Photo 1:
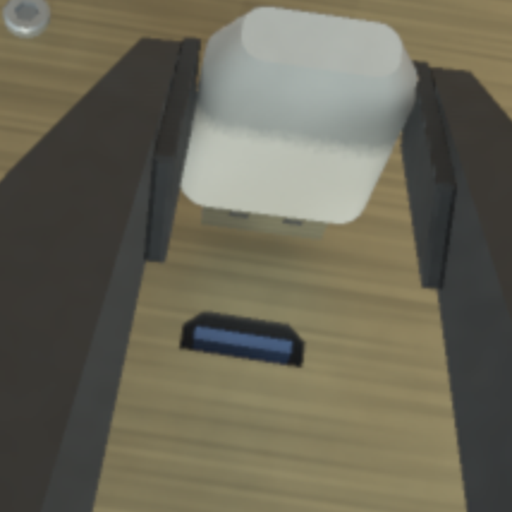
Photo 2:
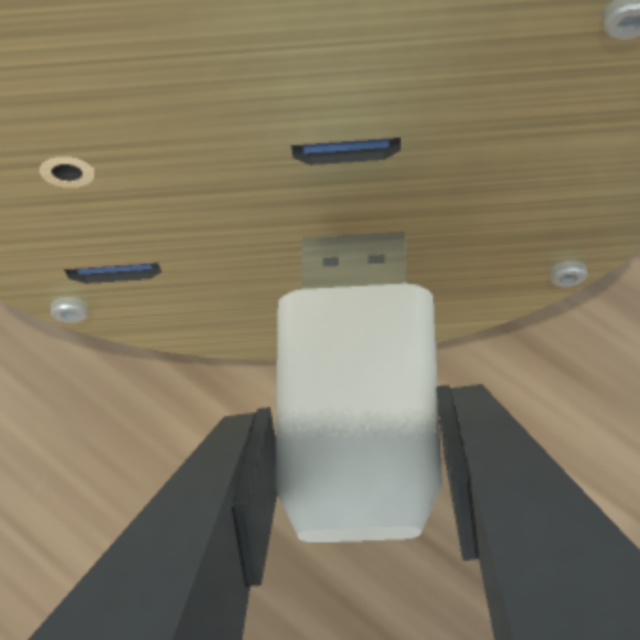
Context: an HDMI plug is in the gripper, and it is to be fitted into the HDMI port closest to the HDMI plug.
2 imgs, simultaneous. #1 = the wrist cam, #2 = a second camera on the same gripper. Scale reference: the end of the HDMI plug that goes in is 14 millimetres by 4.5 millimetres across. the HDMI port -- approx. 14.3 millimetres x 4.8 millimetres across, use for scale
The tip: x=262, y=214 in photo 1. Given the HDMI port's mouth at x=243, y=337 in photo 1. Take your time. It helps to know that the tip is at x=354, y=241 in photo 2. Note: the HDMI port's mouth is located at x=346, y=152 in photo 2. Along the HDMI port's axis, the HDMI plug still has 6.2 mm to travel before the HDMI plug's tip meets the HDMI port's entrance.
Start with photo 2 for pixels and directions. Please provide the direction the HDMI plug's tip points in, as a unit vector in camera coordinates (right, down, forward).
[-0.02, -0.89, 0.45]
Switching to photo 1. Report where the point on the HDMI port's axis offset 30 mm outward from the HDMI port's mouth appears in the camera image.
x=267, y=243
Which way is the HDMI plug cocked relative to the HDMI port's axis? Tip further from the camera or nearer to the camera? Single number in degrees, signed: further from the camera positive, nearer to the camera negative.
-1
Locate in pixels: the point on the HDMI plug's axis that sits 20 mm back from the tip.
x=288, y=140
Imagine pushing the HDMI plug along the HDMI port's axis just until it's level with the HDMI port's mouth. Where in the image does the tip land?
x=257, y=234
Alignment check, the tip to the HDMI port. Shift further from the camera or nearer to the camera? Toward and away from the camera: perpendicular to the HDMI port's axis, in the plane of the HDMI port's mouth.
Nearer
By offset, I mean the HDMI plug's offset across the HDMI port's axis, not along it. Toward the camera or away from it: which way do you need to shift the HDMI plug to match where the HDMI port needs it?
Toward
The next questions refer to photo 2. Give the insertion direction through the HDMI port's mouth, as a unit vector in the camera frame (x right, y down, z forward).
[-0.06, -0.88, 0.47]
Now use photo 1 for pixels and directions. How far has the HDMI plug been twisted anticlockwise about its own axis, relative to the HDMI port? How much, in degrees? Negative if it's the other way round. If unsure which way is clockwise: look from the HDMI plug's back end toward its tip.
3
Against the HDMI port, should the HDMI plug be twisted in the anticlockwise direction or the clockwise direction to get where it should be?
clockwise
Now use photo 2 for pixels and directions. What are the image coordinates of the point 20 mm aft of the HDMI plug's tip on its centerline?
x=356, y=374
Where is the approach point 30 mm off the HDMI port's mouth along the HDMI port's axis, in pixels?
x=360, y=358
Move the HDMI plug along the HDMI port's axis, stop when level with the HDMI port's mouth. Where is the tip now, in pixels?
x=352, y=203
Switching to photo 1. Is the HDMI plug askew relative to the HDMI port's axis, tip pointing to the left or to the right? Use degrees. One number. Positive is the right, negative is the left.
-2
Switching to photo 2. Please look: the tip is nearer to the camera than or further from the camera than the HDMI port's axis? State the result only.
Further
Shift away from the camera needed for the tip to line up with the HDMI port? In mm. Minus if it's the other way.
-12.6
